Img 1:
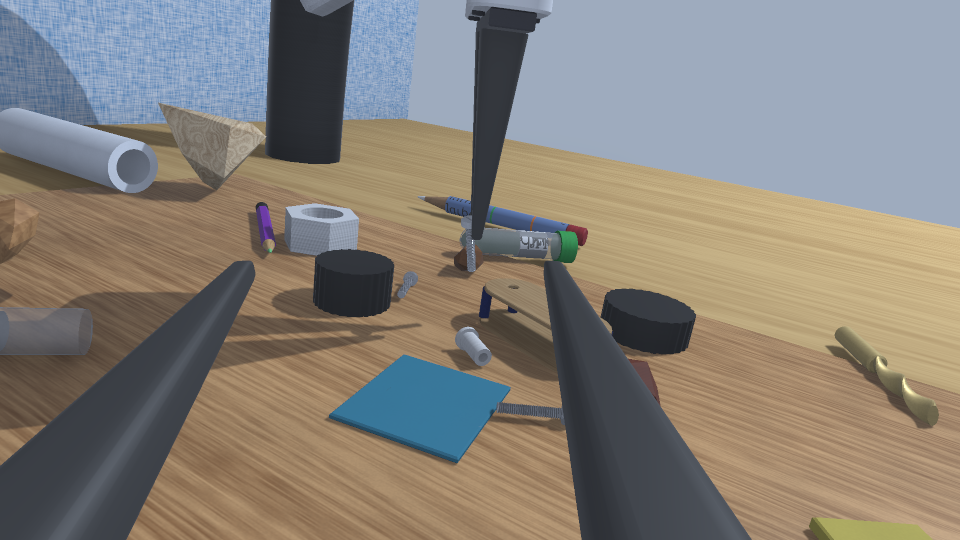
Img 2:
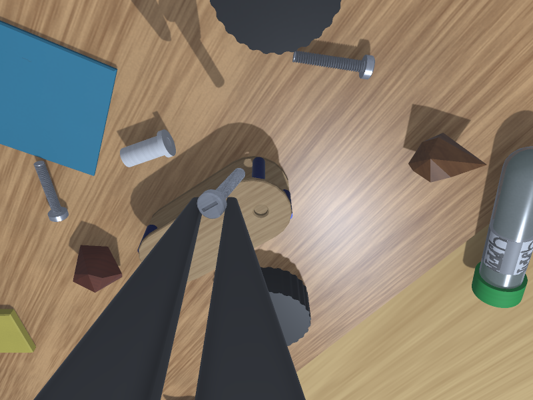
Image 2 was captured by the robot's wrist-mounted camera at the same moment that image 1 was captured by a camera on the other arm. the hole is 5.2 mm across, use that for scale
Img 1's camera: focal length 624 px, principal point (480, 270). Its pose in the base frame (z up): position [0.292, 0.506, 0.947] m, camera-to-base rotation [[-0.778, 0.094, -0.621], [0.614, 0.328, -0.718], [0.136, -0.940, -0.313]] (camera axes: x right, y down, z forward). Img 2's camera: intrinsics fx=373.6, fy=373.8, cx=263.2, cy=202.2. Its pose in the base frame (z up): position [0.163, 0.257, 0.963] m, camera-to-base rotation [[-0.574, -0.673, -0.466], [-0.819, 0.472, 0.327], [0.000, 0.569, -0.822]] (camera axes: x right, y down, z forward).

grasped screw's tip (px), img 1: (471, 269)
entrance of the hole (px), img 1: (512, 286)
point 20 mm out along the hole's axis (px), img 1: (519, 246)
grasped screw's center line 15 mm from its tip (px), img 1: (470, 241)
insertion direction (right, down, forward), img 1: [-0.14, 0.94, 0.31]
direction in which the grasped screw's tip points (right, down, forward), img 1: [0.02, 0.84, 0.55]
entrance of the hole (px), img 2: (260, 211)
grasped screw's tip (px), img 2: (239, 173)
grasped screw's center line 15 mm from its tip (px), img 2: (224, 190)
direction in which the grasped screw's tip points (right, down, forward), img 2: [0.25, -0.40, 0.88]
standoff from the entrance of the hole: 8.2 mm
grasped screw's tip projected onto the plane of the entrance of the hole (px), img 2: (241, 161)
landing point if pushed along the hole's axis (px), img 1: (469, 286)
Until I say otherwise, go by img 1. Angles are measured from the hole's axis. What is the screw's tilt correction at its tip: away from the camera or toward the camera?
The tip needs 15° toward the camera.
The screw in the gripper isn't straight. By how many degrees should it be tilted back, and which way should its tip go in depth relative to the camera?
15°, tip toward the camera
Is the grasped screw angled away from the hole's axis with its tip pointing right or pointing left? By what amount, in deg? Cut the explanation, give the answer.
8° right
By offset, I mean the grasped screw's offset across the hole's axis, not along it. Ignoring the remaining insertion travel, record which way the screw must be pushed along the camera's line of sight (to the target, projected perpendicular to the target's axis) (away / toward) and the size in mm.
Away, 9.3 mm
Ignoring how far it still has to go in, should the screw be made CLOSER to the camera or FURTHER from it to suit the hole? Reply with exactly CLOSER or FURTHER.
FURTHER
